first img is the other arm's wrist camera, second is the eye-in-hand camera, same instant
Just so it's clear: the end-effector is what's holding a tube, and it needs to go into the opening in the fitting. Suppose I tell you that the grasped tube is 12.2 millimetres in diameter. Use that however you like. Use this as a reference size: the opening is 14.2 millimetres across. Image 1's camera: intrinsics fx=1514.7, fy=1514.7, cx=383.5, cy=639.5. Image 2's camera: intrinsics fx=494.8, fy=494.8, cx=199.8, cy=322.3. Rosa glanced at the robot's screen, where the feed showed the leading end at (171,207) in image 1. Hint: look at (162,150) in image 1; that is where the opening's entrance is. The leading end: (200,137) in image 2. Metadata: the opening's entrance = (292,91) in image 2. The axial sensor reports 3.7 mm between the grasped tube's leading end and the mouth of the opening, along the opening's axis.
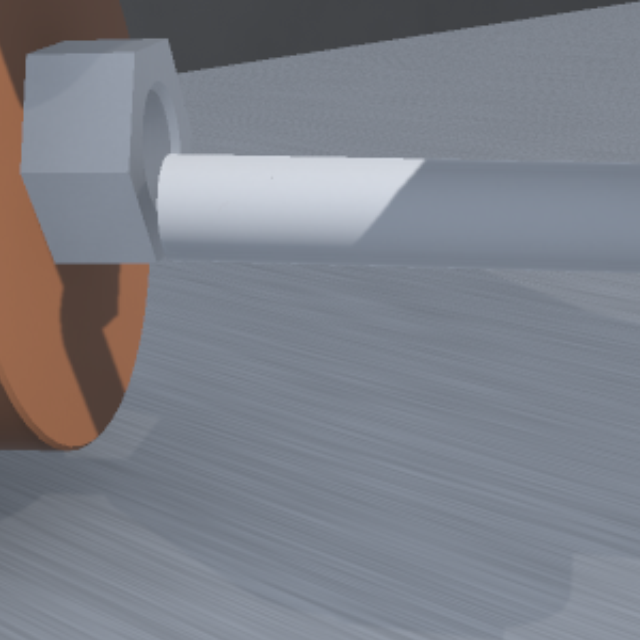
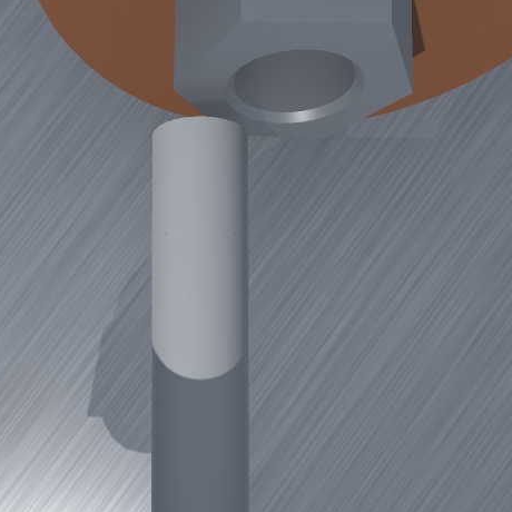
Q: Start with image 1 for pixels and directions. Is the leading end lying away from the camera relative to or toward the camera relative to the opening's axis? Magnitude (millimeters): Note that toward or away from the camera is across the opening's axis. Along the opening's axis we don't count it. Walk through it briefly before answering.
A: Image 1: leading end at (171,207), opening at (162,150)
Image 2: leading end at (200,137), opening at (292,91)
Let g be the gap along the axis, d the offset away from image 1's camera, and s the offset downward in image 1
s ≈ 6.7 mm
In image 1 it looks 0.7 mm out along the axis: 0.96 g + 0.29 d - 0.01 s = 0.7
In image 2 it looks -11.6 mm across the axis (right is positive): 0.94 d - 0.35 s = -11.6
Solving: g = 3.8 mm, d = -9.8 mm
Answer: toward, 9.8 mm
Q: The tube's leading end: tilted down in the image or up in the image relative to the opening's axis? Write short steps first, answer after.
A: Leading end at (171,207)
50 mm back along its center line: (594,217)
If it were straight, that would be at (594,205)
The difference has a component of 12.8 px down in the image
At about 9.06 px/mm, that's 12.8 / 9.06 = 1.4 mm
Its rear end leans asin(1.4 / 50) = 2° that way, so its leading end points up in the image
Answer: up
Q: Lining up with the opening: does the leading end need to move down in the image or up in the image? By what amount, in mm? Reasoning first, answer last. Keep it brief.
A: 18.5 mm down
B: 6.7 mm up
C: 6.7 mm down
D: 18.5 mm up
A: Leading end at (171,207), opening at (162,150)
Gap along the axis ≈ 3.7 mm
Pushed straight in, it lands at (141,208)
Its miss has a component of 57.6 px down in the image
Scale that way ≈ 8.59 px/mm
Offset = 57.6 / 8.59 = 6.7 mm
Answer: B
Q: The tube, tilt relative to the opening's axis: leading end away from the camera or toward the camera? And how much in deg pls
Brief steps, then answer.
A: If it were straight, the tube would be seen about 74° from end-on
It's seen about 75° from end-on
Its rear end leans 75 - 74 = 1° away from the camera, so its leading end points toward the camera
Answer: toward, 1°
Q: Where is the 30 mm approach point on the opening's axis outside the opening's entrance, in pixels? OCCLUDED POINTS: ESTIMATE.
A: (401,147)
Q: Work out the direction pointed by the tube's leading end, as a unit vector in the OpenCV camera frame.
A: [-0.99, -0.06, 0.12]
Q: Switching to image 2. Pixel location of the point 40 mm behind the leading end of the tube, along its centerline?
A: (200,452)
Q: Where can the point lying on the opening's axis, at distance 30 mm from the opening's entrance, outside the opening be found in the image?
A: (291,344)
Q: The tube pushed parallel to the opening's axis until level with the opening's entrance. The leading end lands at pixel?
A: (200,109)
